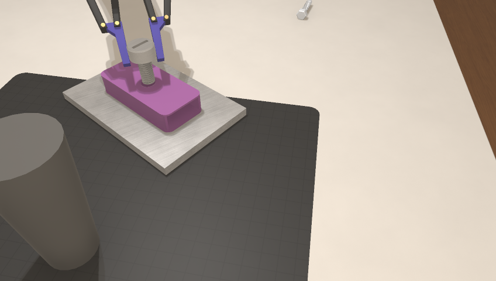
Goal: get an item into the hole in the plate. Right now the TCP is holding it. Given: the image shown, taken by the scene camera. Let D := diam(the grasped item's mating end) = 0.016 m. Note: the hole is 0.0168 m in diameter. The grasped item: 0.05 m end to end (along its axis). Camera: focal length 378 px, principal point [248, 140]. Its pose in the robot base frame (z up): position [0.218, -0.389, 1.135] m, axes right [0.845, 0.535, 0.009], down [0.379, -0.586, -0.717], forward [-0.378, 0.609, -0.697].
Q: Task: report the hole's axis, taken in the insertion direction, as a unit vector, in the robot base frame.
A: [0.00, 0.00, -1.00]

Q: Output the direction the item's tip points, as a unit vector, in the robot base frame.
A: [0.00, 0.02, -1.00]

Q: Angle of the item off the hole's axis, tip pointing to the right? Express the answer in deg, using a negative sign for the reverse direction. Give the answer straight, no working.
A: 1

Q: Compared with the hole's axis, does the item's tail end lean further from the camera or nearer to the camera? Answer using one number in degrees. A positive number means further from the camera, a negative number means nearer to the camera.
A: -1
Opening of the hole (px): [148, 81]
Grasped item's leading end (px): [148, 80]
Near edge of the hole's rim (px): [148, 85]
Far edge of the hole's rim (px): [147, 78]
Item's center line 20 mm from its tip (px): [145, 66]
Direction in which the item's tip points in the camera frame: [0.01, 0.71, 0.71]
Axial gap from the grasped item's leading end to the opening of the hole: 0.0013 m
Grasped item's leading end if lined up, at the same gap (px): [147, 81]
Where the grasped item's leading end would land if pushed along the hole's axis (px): [148, 81]
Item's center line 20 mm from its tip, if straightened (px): [145, 66]
